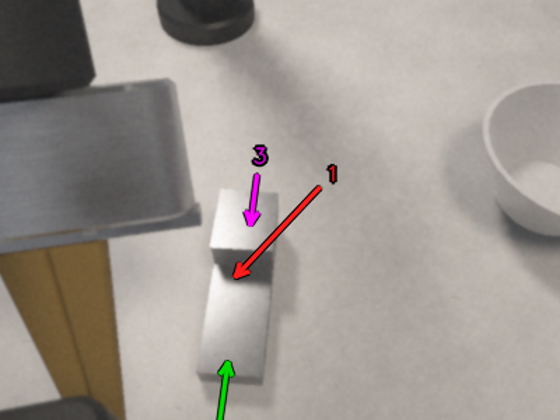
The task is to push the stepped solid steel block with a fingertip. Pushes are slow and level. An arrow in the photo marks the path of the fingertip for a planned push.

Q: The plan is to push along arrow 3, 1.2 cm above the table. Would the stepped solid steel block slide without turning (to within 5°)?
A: Yes
